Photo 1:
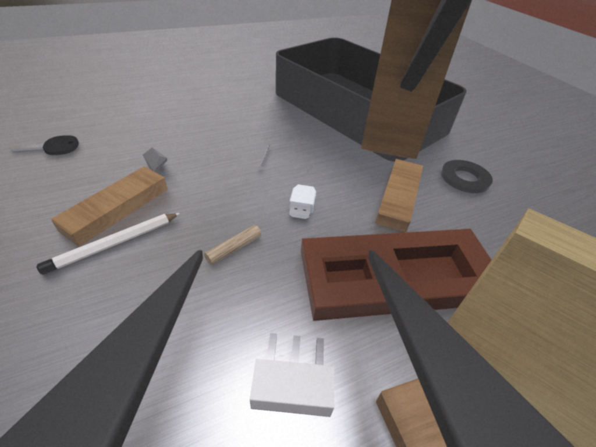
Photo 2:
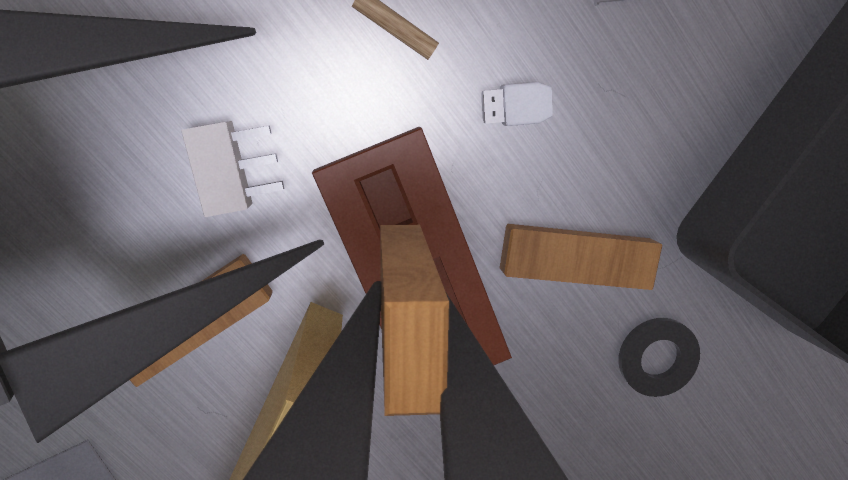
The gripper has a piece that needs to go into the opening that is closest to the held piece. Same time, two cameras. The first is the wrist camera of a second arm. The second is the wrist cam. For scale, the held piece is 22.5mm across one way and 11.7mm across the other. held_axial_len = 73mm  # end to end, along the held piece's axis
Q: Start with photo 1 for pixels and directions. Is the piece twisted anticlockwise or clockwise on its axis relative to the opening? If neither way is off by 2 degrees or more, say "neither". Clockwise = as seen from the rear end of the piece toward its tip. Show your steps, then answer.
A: Across its tip, its midline runs from (364, 143) to (414, 152)
Matched to the opening, that would run from (365, 148) to (412, 146)
So it's rolled about 23° clockwise
=> Clockwise
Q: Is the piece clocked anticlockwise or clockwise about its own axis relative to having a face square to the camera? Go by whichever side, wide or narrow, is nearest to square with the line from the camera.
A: Anticlockwise
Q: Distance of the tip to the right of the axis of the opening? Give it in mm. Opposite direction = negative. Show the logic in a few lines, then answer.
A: Tip at (389, 147), opening at (348, 268)
Gap along the axis ≈ 82.3 mm
Pushed straight in, it lands at (355, 268)
Its miss has a component of 6.2 px to the right
Scale that way ≈ 1.74 px/mm
Offset = 6.2 / 1.74 = 3.6 mm
=> 3.6
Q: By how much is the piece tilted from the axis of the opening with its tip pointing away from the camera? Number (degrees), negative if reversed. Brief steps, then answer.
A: Tip at (389, 147)
50 mm back along its center line: (425, 12)
If it were straight, that would be at (427, 12)
The difference has a component of 0.7 px nearer to the camera
At about 0.8 px/mm, that's 0.7 / 0.8 = 0.9 mm
Its rear end leans asin(0.9 / 50) = 1° that way, so its tip points further from the camera
=> 1
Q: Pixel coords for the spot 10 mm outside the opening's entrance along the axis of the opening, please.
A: (351, 257)
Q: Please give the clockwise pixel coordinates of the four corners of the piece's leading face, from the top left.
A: (366, 137), (414, 146), (413, 159), (363, 149)
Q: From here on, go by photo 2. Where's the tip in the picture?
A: (399, 260)
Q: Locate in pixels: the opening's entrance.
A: (386, 203)
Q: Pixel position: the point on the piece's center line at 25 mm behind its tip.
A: (403, 285)
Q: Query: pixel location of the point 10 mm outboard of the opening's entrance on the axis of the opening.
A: (387, 207)
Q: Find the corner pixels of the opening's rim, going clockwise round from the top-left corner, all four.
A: (359, 182), (391, 169), (413, 223), (382, 236)
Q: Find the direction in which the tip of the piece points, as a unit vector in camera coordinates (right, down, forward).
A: [-0.09, -0.21, 0.97]
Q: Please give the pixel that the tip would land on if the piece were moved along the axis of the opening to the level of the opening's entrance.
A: (388, 211)
